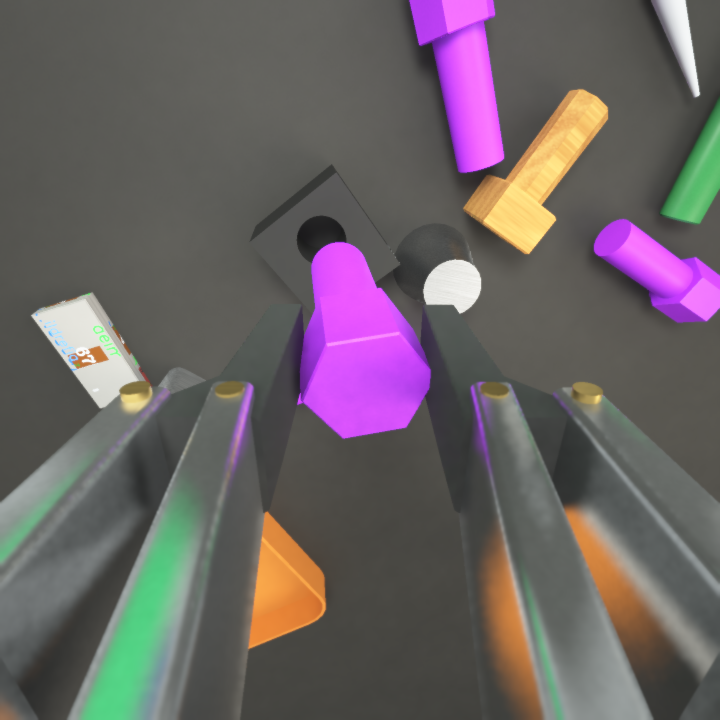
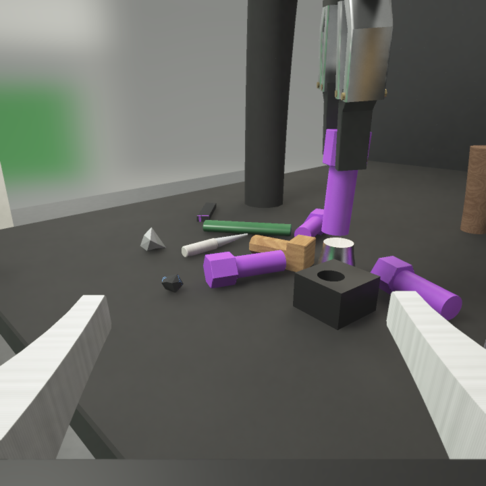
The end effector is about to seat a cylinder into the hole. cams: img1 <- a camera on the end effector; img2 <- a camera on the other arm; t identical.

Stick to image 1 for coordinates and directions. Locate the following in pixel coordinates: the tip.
(339, 269)
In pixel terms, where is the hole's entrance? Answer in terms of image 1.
(321, 241)
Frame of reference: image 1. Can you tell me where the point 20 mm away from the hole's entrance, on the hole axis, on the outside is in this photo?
(323, 253)
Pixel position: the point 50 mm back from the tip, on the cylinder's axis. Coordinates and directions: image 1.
(355, 332)
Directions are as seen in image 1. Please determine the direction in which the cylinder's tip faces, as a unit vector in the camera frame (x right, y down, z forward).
[-0.14, -0.54, 0.83]
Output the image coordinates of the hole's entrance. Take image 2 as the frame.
(330, 275)
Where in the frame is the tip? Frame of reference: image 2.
(334, 231)
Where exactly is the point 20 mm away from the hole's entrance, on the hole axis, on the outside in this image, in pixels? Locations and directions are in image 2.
(332, 253)
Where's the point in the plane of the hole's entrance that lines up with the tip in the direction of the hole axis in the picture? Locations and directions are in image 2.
(331, 273)
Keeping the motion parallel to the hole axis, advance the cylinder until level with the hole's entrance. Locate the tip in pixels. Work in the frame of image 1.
(333, 244)
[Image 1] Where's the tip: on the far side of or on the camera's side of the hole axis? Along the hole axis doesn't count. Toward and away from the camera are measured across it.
far side
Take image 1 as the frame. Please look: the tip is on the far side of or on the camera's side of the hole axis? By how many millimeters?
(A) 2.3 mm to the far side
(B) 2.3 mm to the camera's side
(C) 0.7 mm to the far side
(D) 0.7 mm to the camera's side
A
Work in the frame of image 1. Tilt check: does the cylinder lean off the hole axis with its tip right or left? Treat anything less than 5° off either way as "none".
none
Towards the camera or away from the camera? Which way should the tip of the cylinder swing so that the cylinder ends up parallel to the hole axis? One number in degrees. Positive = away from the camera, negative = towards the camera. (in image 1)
3
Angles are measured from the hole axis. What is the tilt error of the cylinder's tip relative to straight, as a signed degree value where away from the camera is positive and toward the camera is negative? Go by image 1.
-3°
